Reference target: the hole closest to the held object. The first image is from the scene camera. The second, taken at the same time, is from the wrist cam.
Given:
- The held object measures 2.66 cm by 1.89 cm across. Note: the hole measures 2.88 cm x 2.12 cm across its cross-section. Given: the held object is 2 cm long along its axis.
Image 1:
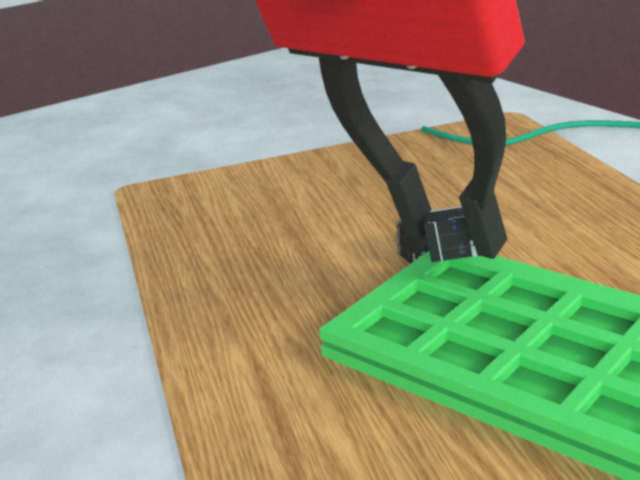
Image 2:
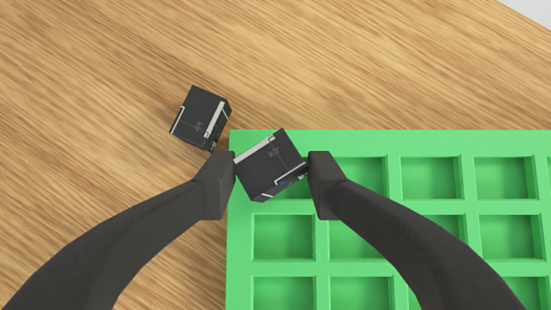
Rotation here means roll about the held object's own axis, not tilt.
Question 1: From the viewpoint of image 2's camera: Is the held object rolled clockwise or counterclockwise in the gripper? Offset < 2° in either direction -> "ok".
Counterclockwise
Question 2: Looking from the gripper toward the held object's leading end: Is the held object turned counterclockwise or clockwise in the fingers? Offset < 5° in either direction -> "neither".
Counterclockwise
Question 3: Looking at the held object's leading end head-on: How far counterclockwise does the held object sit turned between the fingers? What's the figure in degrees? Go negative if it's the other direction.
-31
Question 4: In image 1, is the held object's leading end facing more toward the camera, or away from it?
Away
